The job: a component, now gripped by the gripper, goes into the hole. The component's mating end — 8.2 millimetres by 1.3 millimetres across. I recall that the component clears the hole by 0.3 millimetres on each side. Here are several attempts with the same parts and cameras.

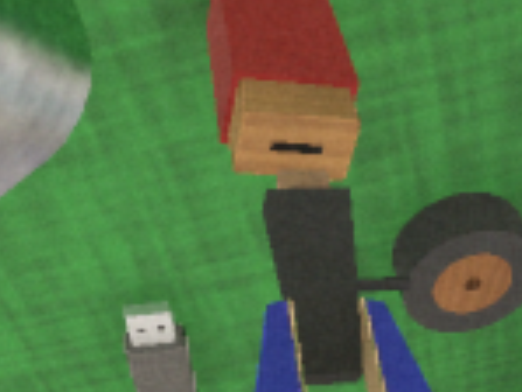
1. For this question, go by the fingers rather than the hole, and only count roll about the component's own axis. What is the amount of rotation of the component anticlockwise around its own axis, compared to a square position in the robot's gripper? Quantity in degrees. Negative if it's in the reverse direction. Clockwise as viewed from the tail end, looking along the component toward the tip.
0
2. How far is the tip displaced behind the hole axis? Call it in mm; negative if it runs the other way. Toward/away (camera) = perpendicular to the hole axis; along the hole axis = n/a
0
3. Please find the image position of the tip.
(301, 171)
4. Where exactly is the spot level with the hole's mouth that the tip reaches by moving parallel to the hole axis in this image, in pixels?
(295, 148)
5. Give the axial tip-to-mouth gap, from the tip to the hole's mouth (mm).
6

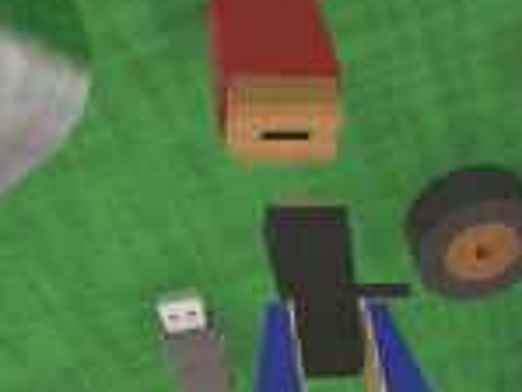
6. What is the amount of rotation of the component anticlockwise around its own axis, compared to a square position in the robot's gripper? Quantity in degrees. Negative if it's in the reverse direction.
0
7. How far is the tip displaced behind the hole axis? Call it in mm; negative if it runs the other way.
0
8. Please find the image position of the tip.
(300, 199)
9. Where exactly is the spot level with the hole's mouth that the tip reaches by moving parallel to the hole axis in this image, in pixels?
(286, 135)
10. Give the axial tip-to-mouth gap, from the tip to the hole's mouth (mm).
18

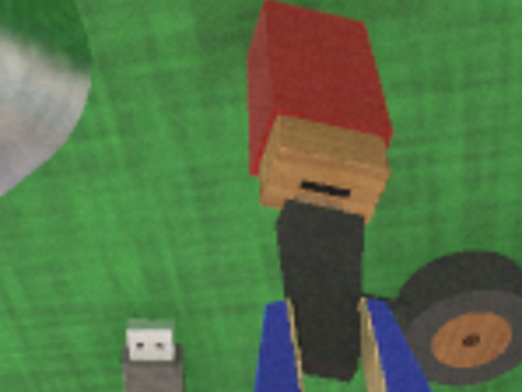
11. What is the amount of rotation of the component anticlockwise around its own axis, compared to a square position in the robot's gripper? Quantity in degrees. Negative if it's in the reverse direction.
-11
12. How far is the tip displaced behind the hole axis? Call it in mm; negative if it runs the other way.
-1
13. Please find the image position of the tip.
(318, 199)
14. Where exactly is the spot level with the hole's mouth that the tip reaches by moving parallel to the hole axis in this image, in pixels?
(316, 187)
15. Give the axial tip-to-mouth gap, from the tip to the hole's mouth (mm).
3
